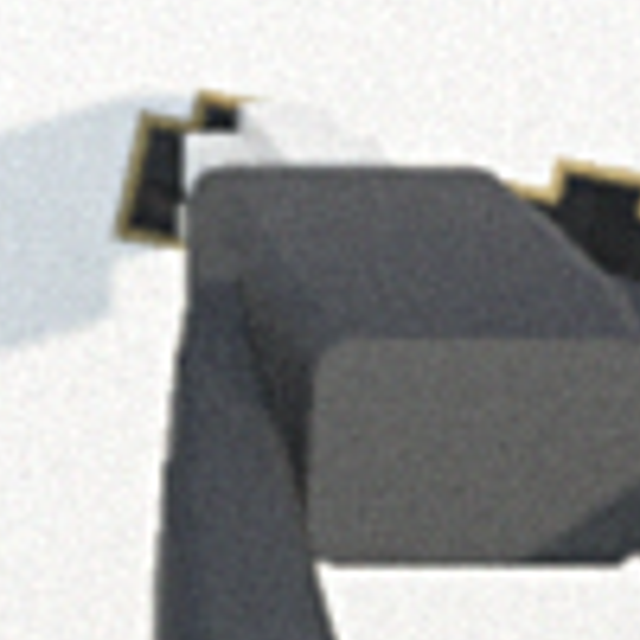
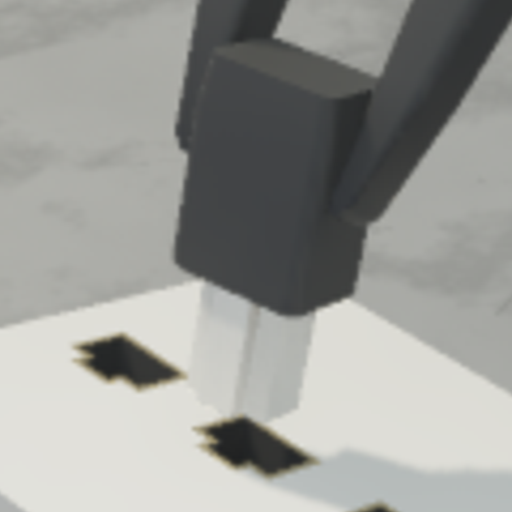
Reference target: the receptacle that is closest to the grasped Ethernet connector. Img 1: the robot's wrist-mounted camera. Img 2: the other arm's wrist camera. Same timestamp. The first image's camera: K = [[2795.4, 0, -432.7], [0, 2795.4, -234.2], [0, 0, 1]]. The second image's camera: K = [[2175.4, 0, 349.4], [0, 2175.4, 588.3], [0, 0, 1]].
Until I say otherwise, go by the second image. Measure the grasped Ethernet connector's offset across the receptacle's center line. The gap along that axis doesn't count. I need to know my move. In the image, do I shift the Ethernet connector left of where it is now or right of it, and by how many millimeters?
Right of it, 2.6 mm
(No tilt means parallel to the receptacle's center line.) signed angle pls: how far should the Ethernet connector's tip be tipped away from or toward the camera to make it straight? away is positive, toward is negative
+2°
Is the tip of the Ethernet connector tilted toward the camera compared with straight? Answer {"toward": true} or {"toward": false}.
{"toward": true}
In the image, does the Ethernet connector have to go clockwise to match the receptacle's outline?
Yes.
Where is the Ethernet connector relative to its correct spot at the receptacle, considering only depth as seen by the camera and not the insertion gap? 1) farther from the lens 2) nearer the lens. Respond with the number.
2
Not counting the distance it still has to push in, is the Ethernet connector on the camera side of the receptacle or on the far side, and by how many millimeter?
On the camera side, 1.3 mm.
